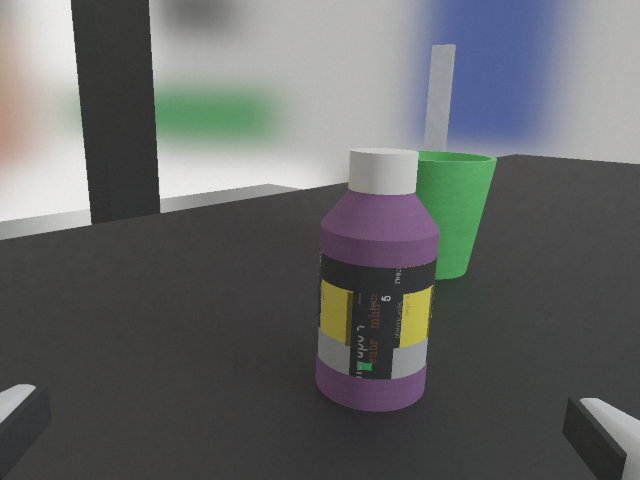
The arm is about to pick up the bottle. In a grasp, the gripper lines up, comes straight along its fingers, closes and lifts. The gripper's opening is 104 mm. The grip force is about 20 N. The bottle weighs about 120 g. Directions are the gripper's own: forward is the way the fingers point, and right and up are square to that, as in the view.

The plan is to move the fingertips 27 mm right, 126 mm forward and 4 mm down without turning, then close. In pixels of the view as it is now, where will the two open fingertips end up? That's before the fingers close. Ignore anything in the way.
(258, 249) and (488, 255)

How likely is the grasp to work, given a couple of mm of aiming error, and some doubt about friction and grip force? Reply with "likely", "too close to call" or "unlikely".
likely
